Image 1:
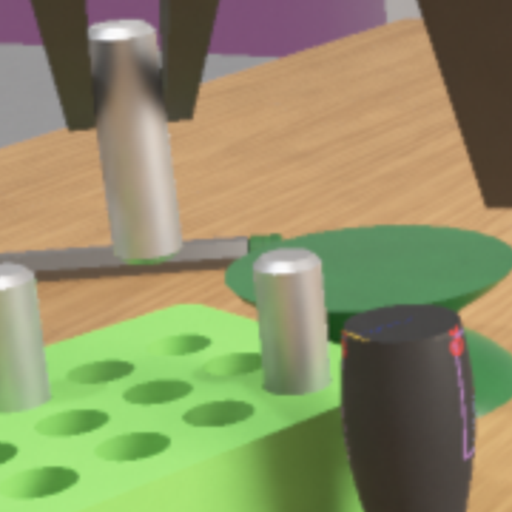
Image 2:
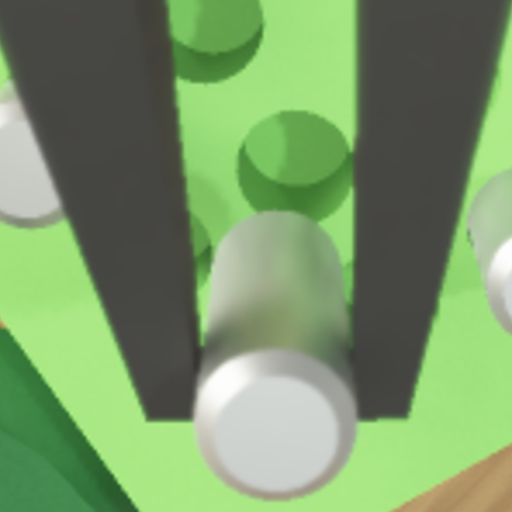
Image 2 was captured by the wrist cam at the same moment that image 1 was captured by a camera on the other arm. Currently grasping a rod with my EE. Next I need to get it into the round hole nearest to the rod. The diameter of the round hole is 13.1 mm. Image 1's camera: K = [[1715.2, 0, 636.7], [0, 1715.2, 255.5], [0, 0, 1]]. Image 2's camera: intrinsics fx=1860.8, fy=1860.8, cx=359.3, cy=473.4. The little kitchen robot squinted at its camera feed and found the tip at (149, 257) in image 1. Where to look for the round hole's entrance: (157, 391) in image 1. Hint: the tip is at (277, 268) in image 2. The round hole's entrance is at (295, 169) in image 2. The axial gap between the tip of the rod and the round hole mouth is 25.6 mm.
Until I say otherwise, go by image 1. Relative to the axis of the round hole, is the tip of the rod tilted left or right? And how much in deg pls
1 degree right

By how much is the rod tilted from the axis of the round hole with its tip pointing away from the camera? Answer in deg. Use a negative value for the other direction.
0

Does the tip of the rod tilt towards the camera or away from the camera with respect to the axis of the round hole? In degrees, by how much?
0 degrees

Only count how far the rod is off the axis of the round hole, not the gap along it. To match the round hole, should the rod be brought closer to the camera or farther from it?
Closer

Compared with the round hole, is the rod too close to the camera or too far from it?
Too far

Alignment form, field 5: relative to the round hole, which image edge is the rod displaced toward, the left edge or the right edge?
Right edge

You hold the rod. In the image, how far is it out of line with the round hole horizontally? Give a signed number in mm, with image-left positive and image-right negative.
-1.3 mm
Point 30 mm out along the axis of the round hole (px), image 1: (140, 241)
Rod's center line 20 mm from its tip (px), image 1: (135, 154)
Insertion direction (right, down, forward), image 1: [0.03, 0.96, 0.29]
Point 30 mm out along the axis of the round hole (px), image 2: (291, 243)
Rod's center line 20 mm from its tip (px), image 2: (277, 333)
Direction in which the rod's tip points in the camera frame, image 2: [-0.04, -0.39, 0.92]
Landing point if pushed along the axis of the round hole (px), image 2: (282, 202)
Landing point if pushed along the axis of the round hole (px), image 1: (164, 384)
